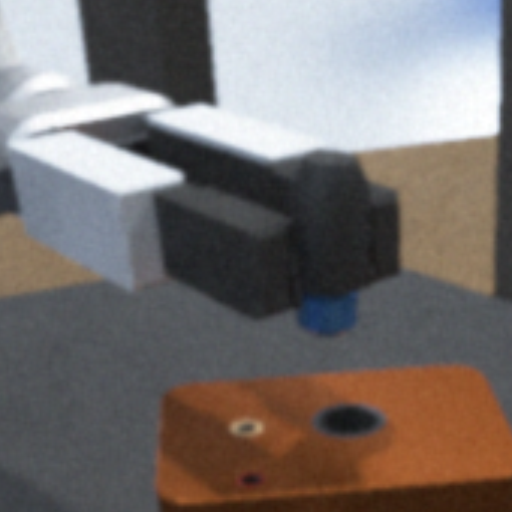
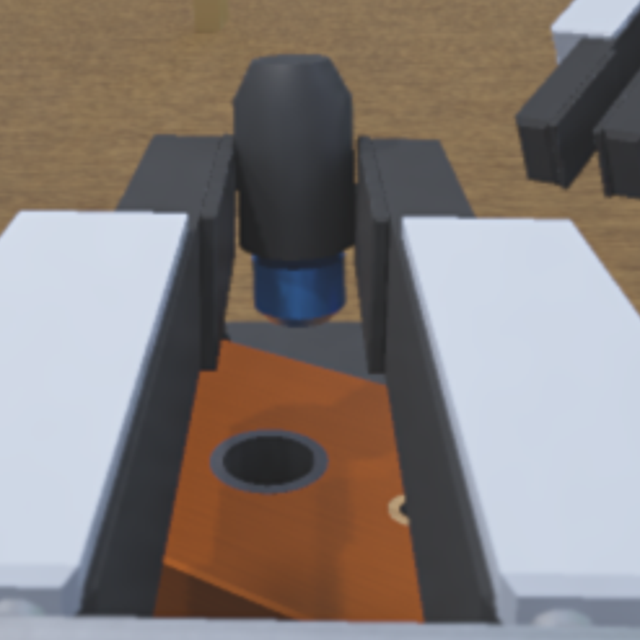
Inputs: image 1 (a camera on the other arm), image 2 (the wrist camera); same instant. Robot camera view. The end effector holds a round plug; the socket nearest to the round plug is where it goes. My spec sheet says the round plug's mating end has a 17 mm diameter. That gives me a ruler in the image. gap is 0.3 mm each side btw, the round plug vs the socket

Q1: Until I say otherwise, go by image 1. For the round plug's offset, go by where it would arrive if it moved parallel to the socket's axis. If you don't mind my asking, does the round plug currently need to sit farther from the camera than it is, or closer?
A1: farther
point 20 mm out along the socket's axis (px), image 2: (269, 362)
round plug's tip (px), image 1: (326, 328)
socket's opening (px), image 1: (349, 420)
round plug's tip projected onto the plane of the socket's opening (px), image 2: (299, 464)
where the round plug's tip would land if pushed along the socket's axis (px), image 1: (330, 424)
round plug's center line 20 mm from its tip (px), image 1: (328, 259)
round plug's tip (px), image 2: (300, 315)
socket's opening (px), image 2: (269, 460)
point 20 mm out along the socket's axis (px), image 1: (347, 358)
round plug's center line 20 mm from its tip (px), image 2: (296, 209)
